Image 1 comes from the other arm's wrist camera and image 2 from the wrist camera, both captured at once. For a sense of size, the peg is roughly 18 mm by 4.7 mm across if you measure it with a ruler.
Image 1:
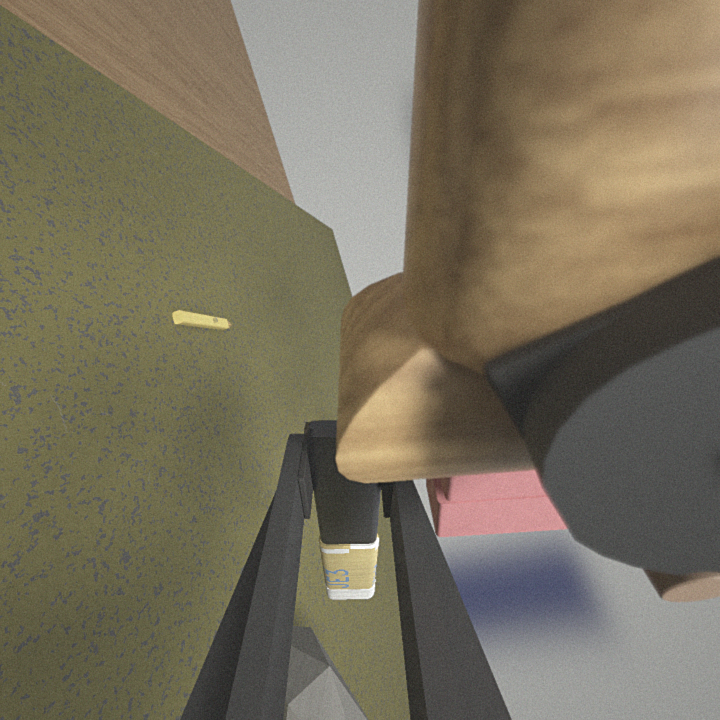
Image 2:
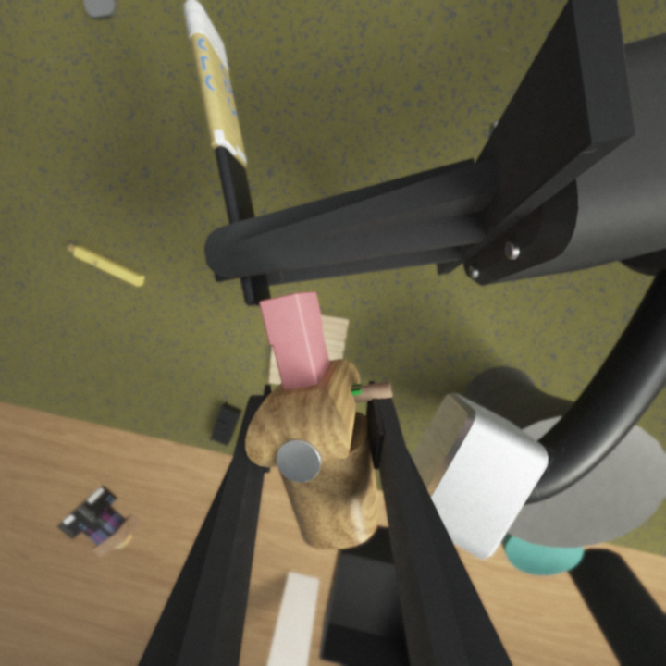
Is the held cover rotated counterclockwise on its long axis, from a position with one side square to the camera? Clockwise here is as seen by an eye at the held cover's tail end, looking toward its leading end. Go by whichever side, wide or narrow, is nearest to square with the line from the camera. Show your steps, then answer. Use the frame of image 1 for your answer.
Across its leading end, its midline runs from (430,508) to (572,498)
Square to the camera, that would run from (433,474) to (581,539)
So it's rolled about 33° counterclockwise
=> Yes
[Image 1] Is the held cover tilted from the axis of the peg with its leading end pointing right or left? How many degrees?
Right, 7 deg
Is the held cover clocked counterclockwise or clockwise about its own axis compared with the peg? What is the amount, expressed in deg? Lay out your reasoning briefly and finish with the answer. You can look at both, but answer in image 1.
Across its leading end, its midline runs from (430,508) to (572,498)
Matched to the peg, that would run from (430,508) to (571,498)
So it's rolled about 0°
=> 0 deg
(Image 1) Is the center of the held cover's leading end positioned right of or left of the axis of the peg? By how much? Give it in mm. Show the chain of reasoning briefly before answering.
Leading end at (500,503), peg at (345,424)
Gap along the axis ≈ 2.6 mm
Pushed straight on, it lands at (495,511)
Its miss has a component of 161.8 px right
Scale that way ≈ 5.32 px/mm
Offset = 161.8 / 5.32 = 30.4 mm
=> Right, 30.4 mm
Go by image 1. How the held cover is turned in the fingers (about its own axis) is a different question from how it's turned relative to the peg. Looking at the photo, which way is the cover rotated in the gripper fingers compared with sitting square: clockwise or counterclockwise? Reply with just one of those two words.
counterclockwise
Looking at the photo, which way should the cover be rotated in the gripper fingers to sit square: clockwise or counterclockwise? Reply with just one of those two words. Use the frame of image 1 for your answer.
clockwise
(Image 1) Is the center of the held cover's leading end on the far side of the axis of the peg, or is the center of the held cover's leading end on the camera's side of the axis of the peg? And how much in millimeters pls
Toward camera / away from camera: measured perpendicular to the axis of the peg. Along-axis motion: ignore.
Camera's side, 10.9 mm
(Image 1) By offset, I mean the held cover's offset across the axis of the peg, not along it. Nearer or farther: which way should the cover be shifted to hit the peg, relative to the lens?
Farther
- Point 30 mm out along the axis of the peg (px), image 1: (341,300)
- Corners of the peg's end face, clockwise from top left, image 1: (309,420), (380,419), (381,428), (309,429)
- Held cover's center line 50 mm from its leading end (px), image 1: (605,152)
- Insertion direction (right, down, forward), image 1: [0.00, 0.78, 0.62]
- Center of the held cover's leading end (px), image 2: (290,295)
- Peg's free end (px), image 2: (260,306)
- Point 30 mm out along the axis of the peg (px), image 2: (276,387)
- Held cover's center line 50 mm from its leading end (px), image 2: (330,468)
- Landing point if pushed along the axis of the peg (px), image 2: (288,286)
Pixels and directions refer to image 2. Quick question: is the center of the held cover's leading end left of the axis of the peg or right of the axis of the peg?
Right
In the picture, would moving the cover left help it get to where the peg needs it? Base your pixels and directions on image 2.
Yes
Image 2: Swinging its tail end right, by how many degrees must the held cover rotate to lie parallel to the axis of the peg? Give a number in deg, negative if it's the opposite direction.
-2
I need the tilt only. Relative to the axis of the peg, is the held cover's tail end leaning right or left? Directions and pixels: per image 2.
Right
